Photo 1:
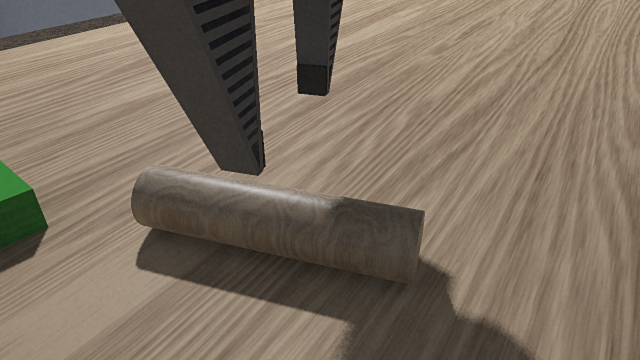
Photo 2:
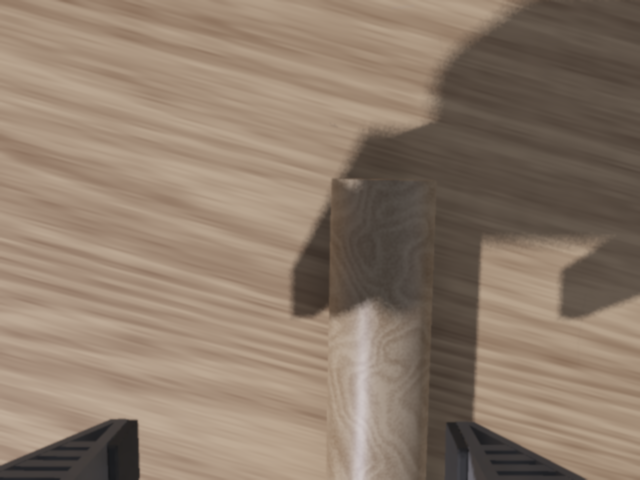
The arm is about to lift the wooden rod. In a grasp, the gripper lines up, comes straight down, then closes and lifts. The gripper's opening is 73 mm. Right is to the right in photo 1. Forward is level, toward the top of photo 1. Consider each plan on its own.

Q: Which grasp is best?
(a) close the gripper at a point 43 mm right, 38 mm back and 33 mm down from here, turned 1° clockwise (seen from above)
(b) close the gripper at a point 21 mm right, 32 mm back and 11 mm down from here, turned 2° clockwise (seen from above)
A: (a)

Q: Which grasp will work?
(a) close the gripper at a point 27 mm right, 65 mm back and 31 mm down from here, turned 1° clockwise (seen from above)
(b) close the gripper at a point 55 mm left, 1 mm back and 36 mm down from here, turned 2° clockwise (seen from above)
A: (b)

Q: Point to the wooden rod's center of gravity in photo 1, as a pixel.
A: [273, 219]

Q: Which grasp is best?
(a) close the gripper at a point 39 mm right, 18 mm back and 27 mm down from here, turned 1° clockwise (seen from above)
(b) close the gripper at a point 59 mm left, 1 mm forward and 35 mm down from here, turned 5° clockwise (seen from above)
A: (b)

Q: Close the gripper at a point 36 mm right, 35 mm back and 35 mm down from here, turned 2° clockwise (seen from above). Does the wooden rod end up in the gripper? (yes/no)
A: yes

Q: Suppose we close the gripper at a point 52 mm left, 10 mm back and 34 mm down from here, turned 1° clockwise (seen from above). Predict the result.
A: It's held firmly, and lifts cleanly.

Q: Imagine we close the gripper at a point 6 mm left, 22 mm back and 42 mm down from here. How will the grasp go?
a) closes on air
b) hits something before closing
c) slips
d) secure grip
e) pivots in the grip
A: d

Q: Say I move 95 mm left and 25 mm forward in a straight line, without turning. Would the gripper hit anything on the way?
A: No
